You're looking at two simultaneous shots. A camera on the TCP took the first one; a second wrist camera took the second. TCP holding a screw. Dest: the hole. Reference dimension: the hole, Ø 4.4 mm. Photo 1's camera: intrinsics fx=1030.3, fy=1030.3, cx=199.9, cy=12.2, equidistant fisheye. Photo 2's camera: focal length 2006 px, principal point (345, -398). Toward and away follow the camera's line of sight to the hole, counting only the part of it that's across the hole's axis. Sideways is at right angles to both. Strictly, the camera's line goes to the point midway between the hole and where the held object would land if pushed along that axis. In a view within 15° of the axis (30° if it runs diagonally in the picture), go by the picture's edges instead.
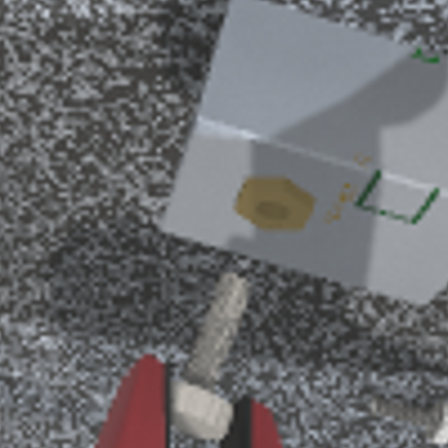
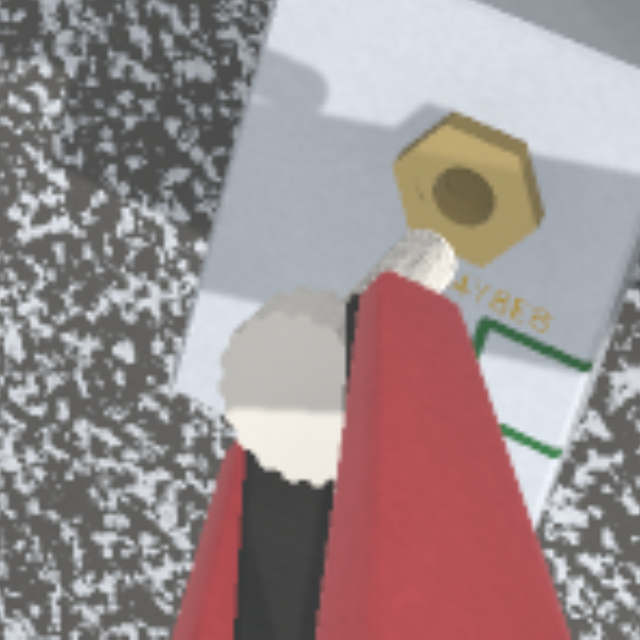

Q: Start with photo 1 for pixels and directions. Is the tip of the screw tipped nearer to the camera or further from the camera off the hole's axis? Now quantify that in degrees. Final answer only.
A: 5° nearer
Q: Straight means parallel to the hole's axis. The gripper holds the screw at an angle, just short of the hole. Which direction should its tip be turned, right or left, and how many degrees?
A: Left, 6 degrees
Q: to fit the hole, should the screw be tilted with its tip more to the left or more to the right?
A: left
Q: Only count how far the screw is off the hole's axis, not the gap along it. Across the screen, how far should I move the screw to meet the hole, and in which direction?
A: 2.4 mm to the right
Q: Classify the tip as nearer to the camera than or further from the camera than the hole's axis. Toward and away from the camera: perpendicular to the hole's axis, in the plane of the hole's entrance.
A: Nearer
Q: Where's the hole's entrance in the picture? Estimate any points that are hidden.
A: (272, 211)
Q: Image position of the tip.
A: (236, 281)
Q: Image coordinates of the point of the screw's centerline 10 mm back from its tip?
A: (208, 356)
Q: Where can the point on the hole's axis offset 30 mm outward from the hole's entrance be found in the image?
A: (220, 433)
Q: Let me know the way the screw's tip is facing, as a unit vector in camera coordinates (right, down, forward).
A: [0.33, -0.75, 0.58]
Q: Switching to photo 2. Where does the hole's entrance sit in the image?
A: (463, 196)
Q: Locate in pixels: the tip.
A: (427, 258)
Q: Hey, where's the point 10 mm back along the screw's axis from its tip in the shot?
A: (361, 329)
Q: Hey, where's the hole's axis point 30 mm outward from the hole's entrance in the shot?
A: (298, 475)
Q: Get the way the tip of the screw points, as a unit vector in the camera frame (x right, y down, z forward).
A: [0.41, -0.11, 0.91]
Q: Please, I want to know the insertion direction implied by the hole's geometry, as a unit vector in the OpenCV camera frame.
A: [0.35, -0.23, 0.91]
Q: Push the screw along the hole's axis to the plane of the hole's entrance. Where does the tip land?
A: (479, 169)
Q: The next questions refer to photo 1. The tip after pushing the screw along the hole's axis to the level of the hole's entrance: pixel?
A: (254, 203)
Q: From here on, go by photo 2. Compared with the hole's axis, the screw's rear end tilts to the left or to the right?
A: Left
